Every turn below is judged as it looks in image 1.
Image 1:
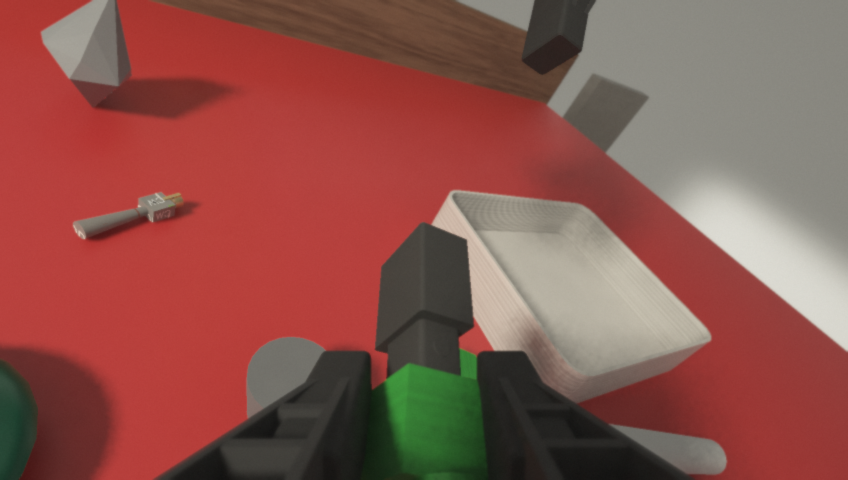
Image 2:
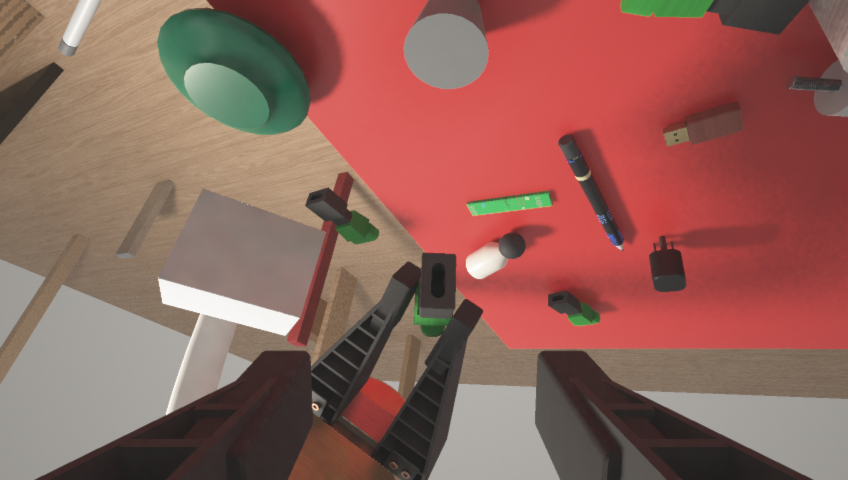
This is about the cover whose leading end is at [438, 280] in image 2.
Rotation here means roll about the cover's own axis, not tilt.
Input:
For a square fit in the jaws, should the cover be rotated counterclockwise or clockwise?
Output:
Counterclockwise
